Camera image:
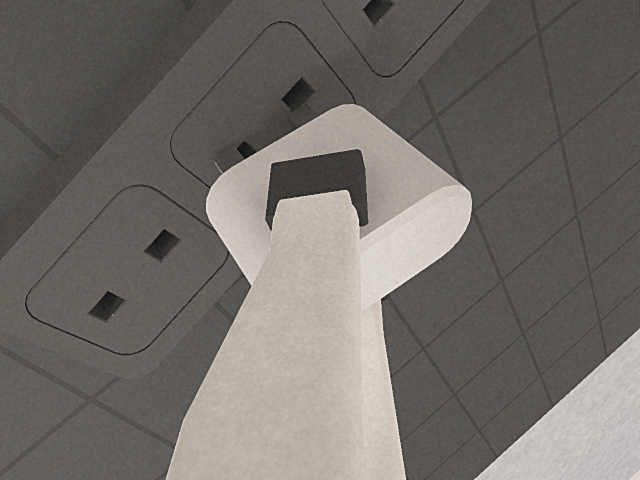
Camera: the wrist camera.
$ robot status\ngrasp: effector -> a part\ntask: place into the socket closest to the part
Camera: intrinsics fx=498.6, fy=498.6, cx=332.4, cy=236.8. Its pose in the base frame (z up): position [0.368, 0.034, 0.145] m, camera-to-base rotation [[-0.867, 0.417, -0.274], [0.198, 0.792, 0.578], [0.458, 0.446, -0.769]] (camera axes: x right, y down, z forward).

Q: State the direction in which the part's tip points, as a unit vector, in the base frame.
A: [0.04, -0.22, -0.97]

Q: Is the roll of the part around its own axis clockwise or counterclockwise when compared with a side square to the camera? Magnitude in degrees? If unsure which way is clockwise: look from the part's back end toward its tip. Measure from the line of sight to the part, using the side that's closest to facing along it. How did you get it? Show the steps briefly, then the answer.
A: Across its tip, its midline runs from (214, 162) to (307, 109)
Square to the camera, that would run from (222, 172) to (301, 97)
So it's rolled about 16° clockwise
Final answer: Clockwise, 16°

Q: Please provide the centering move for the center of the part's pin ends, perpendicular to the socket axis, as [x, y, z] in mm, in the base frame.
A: [-2.9, -1.0, 0.0]

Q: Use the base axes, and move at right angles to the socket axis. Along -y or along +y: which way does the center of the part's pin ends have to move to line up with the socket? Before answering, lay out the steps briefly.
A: Move right ≈ 2.6 mm, along [-0.97, 0.22, 0.00]
Move down in the image ≈ -1.6 mm, along [0.22, 0.97, 0.00]
y: 2.6 × 0.22 + -1.6 × 0.97 = -1.0 mm
Final answer: -y

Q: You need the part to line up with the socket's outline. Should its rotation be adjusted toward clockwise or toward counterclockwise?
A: It should be adjusted toward counterclockwise.

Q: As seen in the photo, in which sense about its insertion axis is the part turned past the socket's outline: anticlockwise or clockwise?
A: clockwise

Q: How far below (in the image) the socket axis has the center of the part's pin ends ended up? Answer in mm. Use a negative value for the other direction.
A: 1.6

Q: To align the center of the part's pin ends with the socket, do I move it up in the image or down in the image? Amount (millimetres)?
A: Up, 1.6 mm

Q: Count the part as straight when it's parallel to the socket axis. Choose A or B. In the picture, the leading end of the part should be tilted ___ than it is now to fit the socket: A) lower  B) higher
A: A

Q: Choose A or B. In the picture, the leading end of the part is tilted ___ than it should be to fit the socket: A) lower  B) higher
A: B

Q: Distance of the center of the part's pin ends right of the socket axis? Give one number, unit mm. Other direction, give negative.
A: -2.6
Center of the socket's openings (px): (270, 127)
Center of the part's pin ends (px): (261, 135)
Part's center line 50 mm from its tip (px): (371, 253)
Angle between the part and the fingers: 32°
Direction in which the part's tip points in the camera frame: [-0.52, -0.59, 0.61]
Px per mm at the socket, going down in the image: 3.7
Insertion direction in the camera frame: [-0.46, -0.45, 0.77]

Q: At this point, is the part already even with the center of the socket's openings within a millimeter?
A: Yes
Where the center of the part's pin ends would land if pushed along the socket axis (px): (261, 134)
